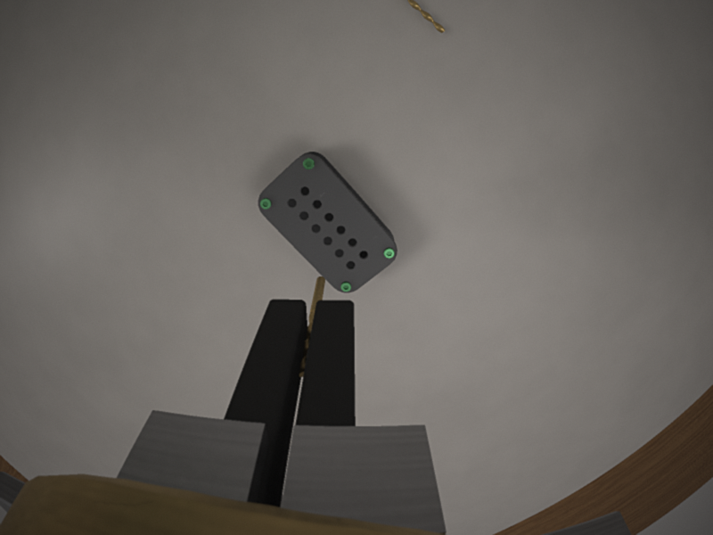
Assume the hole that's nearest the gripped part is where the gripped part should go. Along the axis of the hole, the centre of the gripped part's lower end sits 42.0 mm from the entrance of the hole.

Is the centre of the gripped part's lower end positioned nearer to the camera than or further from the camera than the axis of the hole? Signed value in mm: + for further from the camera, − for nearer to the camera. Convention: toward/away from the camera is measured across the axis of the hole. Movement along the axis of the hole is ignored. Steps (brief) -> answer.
Leading end at [321, 279], hole at [327, 241]
Gap along the axis ≈ 42.0 mm
Pushed straight in, it lands at [328, 242]
Its miss has a component of 1.1 px further from the camera
Scale that way ≈ 1.96 px/mm
Offset = 1.1 / 1.96 = 0.6 mm
Answer: 0.6
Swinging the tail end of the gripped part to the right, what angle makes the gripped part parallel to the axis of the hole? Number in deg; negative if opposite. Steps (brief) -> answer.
Leading end at [321, 279]
10 mm back along its center line: [318, 292]
If it were straight, that would be at [318, 292]
The difference has a component of 0.0 px to the left
At about 2.86 px/mm, that's 0.0 / 2.86 = 0.0 mm
Its tail end leans asin(0.0 / 10) = 0° that way
Answer: 0
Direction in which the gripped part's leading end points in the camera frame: [-0.01, -0.39, 0.92]
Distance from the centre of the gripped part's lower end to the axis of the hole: 0.6 mm
